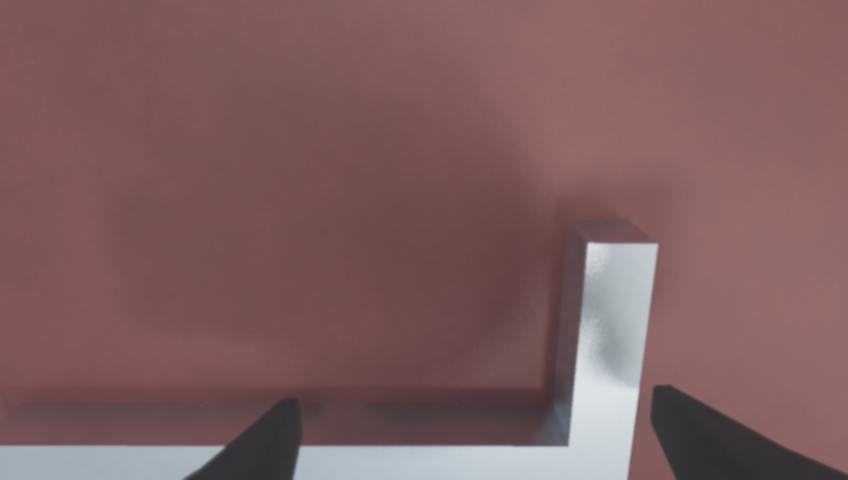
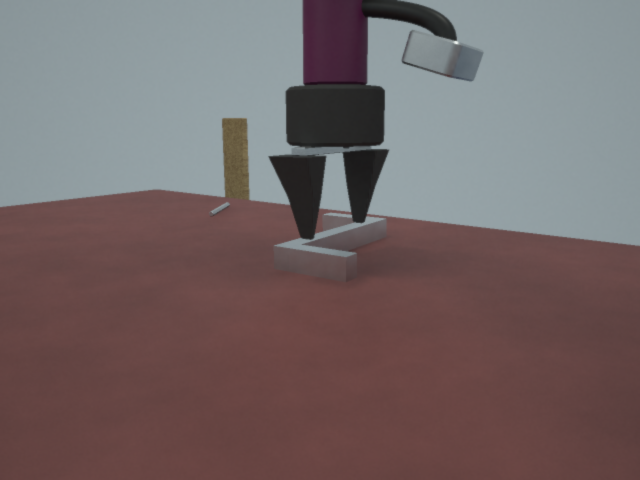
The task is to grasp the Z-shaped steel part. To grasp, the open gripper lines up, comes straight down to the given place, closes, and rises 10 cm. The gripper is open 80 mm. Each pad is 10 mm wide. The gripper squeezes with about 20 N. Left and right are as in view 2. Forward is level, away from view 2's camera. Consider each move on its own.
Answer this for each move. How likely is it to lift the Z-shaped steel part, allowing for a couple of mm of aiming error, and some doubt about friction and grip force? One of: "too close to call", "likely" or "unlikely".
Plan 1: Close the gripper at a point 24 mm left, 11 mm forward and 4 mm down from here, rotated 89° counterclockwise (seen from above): unlikely
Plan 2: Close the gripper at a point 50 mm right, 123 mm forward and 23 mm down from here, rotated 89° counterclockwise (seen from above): unlikely
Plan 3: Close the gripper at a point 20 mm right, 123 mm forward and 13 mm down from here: unlikely
